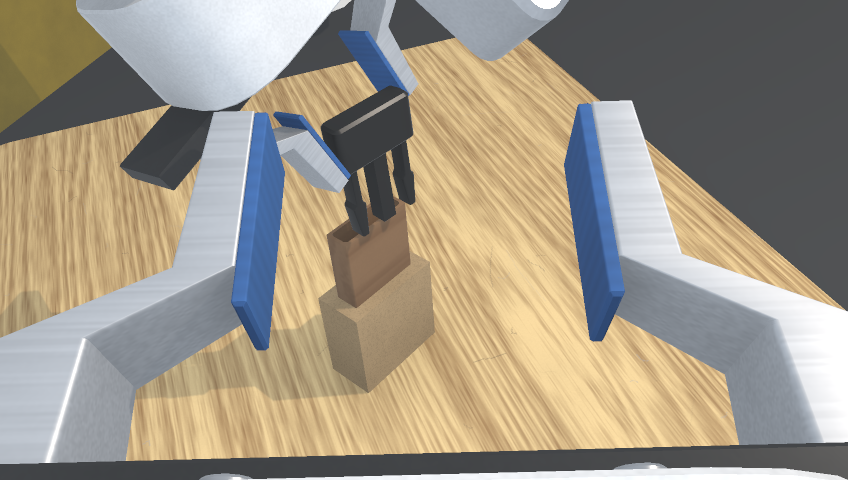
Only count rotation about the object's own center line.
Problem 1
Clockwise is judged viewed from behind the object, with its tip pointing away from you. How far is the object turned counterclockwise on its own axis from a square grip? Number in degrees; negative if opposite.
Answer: -10.0

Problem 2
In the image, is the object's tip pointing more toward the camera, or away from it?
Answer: away
